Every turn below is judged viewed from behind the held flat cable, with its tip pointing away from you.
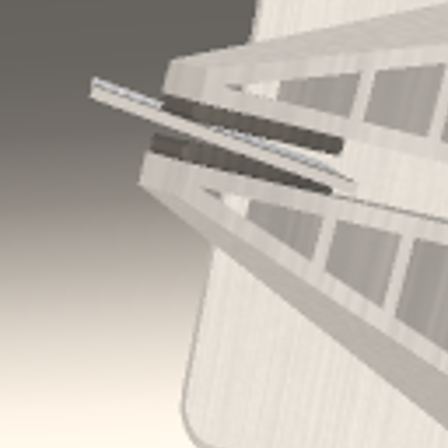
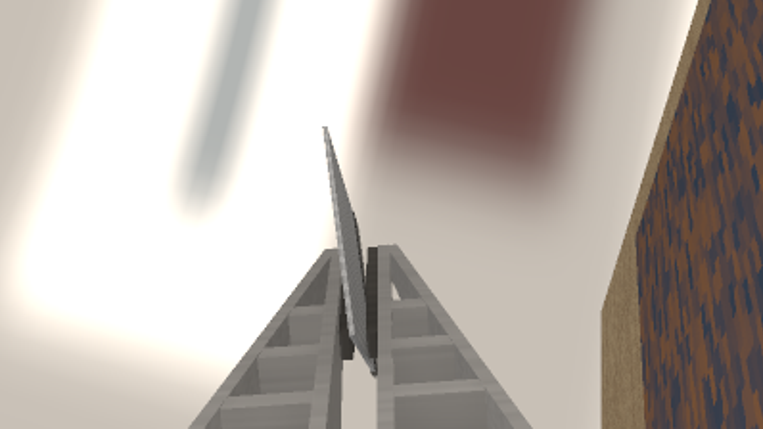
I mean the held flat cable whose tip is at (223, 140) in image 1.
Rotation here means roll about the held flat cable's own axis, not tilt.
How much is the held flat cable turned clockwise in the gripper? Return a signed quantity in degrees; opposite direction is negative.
-6
